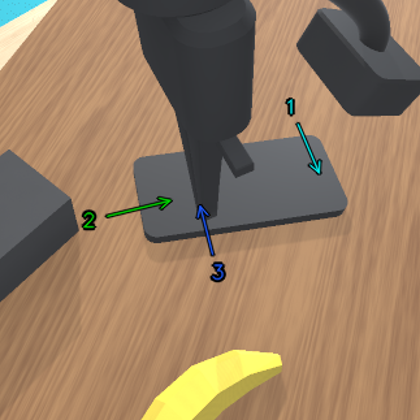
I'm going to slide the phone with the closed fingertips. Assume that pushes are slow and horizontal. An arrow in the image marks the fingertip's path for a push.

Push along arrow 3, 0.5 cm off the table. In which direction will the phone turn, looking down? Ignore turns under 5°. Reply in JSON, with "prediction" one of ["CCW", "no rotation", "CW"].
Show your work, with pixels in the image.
The push goes from [212, 254] to [200, 206].
In the image, it goes mostly up.
The center of mass is at [237, 186].
The push's line passes left of the center of mass.
Pushing up, left of the center of mass, turns it clockwise.
Answer: {"prediction": "CW"}
